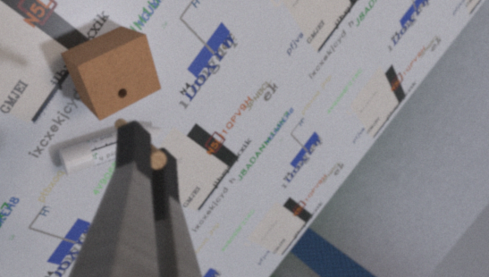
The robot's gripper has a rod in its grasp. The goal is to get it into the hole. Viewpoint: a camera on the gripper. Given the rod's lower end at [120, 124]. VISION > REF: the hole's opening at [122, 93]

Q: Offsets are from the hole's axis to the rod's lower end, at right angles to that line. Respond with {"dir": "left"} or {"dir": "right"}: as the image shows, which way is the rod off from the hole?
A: {"dir": "left"}
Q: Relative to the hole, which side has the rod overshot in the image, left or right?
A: Left
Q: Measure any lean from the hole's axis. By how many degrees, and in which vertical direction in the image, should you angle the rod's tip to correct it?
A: 10° up
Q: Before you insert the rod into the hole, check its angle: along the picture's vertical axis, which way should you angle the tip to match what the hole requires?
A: Up
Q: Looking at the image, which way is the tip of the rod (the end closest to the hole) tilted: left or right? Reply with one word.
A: right
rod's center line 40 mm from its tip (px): [149, 152]
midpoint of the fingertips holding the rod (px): [148, 144]
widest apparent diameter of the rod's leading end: 13 px
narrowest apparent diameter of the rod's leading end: 12 px
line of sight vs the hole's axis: 30°
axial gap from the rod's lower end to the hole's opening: 41 mm
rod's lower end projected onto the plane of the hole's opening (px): [90, 95]
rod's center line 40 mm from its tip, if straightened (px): [166, 167]
